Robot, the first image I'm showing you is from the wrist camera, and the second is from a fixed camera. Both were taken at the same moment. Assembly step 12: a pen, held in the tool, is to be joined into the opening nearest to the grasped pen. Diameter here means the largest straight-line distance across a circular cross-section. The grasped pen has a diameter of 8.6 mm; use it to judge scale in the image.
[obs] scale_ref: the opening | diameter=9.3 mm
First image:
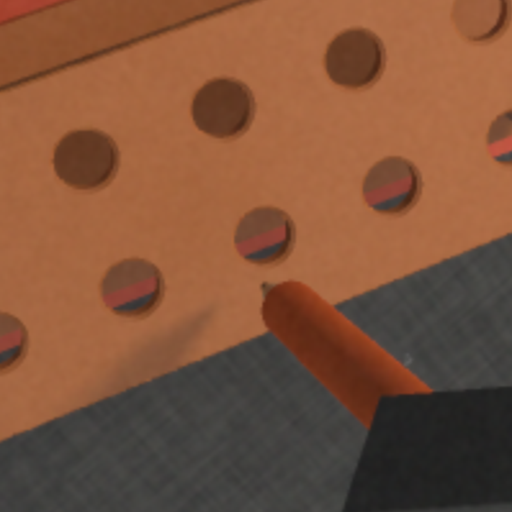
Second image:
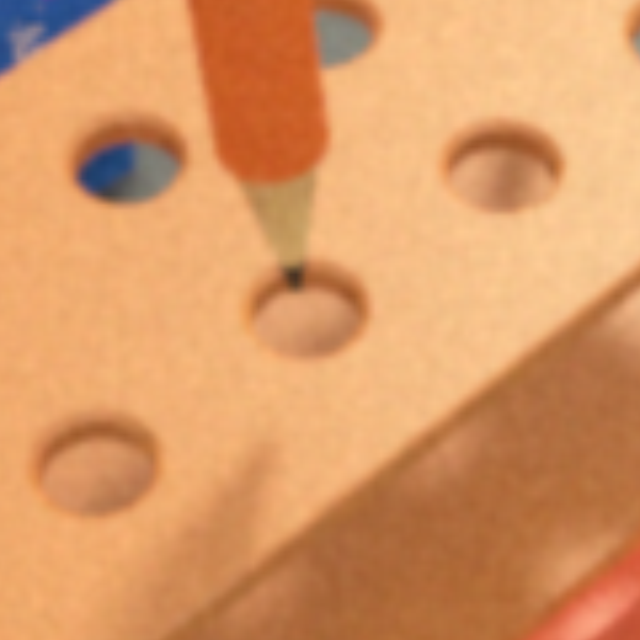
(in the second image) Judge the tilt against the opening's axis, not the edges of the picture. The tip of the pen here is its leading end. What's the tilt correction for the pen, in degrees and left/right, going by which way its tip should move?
4° left

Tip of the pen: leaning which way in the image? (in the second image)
Right

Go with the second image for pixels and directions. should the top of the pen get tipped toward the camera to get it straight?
yes

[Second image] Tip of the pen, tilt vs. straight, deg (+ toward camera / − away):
4°

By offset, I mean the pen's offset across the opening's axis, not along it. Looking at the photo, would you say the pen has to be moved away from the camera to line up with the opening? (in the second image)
Yes
